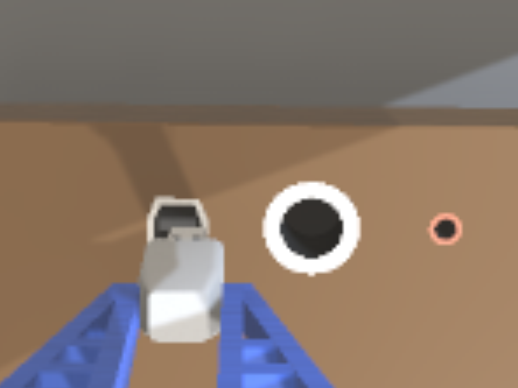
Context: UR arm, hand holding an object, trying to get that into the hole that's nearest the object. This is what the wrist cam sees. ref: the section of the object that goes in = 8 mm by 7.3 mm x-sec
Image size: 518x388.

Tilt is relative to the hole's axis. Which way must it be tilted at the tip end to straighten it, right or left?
right
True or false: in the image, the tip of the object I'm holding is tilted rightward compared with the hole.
False
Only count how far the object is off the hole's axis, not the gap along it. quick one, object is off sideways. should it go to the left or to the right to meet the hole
to the left
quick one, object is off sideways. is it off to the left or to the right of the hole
to the right
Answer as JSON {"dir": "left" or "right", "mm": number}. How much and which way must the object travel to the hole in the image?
{"dir": "left", "mm": 2.9}
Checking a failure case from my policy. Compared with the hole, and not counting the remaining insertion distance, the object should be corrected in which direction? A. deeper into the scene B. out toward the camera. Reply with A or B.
B
